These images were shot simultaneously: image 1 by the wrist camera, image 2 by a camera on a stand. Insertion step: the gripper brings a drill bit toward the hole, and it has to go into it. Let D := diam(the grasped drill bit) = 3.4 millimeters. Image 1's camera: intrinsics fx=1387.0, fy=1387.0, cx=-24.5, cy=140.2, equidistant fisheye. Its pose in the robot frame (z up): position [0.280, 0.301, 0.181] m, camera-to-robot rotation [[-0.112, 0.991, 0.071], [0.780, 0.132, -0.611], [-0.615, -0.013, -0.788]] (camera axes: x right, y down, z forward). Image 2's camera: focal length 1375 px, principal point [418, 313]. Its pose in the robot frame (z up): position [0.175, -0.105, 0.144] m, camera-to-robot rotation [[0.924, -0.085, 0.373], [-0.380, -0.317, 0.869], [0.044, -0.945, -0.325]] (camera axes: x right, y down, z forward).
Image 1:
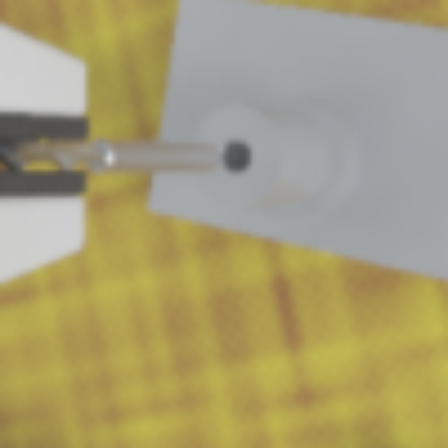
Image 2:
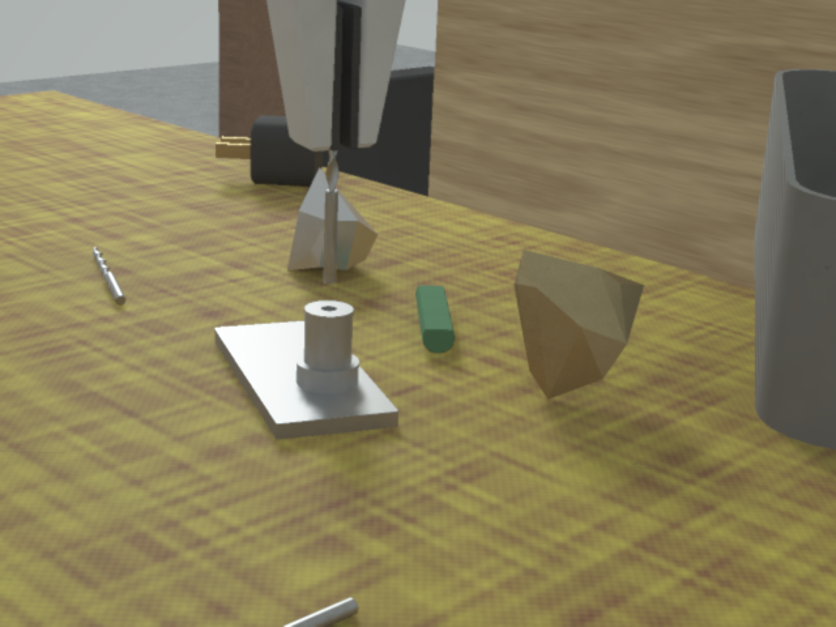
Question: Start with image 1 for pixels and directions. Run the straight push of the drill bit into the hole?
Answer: Yes. It's lined up and straight, so guide it straight in.

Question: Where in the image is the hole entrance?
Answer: [236, 156]

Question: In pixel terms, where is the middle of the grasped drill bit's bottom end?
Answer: [209, 157]

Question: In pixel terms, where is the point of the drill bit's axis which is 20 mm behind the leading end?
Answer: [121, 156]

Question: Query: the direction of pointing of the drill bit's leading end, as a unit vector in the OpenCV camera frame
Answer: [0.62, 0.02, 0.79]

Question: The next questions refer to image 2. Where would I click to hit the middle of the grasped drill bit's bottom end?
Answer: [329, 282]

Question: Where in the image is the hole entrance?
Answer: [329, 308]

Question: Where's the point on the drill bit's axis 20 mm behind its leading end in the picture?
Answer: [331, 209]

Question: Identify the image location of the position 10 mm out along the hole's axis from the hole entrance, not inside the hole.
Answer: [329, 272]

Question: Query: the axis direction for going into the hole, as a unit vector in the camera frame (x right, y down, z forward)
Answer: [-0.04, 0.94, 0.33]

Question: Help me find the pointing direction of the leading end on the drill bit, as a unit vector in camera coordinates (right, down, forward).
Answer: [-0.04, 0.94, 0.33]

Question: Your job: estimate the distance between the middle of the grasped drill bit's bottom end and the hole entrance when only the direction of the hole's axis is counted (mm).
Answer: 7.3

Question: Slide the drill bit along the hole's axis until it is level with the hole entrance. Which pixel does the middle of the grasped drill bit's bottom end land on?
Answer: [329, 308]

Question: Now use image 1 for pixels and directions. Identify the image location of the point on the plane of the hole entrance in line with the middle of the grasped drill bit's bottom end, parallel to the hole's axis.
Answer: [237, 158]
